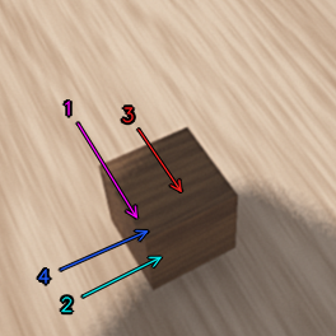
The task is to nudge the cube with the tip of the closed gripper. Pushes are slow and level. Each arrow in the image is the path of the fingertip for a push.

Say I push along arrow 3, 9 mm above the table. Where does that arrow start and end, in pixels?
From (138, 129) to (180, 191)

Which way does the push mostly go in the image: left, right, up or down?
down

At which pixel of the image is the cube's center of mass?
(170, 208)

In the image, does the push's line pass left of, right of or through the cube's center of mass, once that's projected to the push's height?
Right of it

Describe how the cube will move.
It slides, and turns clockwise by about 20° (seen from above).
